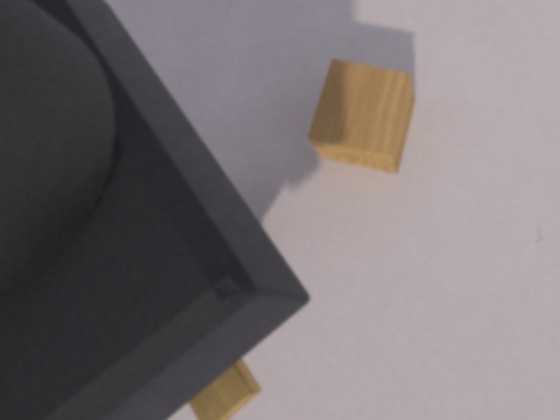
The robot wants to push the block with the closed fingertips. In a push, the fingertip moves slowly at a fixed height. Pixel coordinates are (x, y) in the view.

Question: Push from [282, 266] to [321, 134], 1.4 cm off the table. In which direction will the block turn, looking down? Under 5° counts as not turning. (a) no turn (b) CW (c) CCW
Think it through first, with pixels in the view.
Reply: In the view, it goes mostly up.
The center of mass is at [365, 117].
The push's line passes left of the center of mass.
Pushing up, left of the center of mass, turns it clockwise.
Answer: b
